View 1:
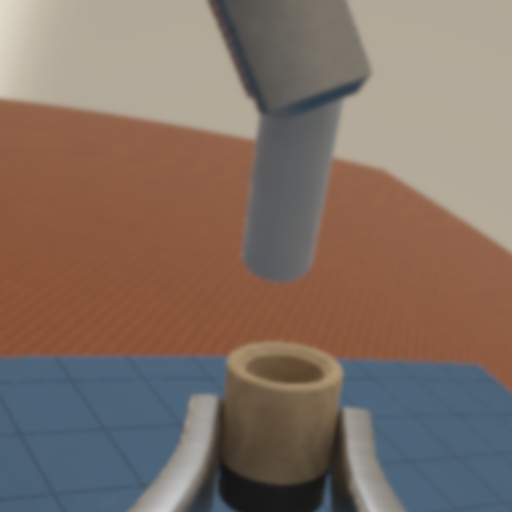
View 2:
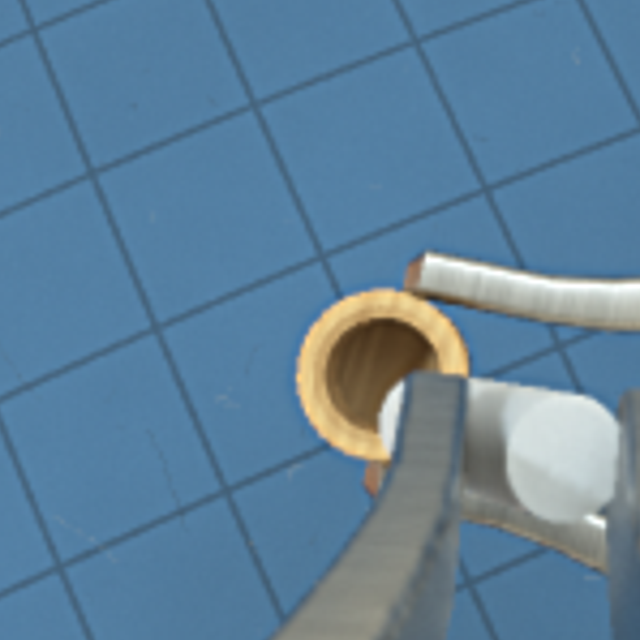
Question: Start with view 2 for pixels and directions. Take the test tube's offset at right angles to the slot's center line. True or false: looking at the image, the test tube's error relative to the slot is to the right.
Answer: True
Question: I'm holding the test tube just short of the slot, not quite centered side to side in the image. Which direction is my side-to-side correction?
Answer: Leftward.
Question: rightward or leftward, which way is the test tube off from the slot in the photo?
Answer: rightward
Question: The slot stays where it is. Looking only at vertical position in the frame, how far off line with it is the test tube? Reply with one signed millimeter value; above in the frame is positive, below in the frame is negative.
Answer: -5.0 mm
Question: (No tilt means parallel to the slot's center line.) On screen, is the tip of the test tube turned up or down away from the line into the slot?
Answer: up
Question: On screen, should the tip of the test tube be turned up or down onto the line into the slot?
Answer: down
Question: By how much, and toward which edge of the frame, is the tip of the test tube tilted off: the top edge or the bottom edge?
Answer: 2° toward the top edge
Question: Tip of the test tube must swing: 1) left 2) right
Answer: 2
